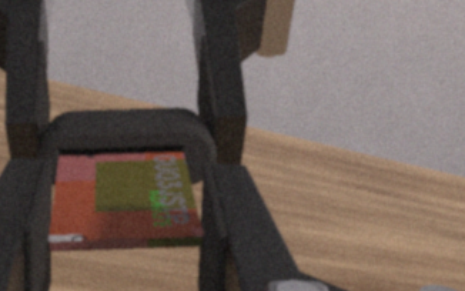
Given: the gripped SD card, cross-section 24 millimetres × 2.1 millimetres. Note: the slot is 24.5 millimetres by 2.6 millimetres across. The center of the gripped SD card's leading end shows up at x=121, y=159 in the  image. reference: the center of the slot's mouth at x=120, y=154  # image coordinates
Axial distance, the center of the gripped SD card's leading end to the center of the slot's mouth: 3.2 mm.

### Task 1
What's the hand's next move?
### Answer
Swing the gripped SD card's back end 8.5° toward the camera, pivoting on its leading end. Then slide it straight in.

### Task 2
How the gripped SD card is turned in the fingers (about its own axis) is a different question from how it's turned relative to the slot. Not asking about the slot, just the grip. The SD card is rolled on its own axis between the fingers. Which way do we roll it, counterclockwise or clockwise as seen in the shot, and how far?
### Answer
Clockwise, 2.7°

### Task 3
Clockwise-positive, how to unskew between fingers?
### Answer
+2.7°
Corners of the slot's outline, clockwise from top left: x=58, y=150, x=182, y=146, x=182, y=159, x=58, y=163
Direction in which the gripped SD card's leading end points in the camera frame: [-0.02, -0.25, 0.97]
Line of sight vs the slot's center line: 15.3°
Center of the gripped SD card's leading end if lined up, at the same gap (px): x=120, y=159
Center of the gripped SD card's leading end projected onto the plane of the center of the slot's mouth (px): x=121, y=154
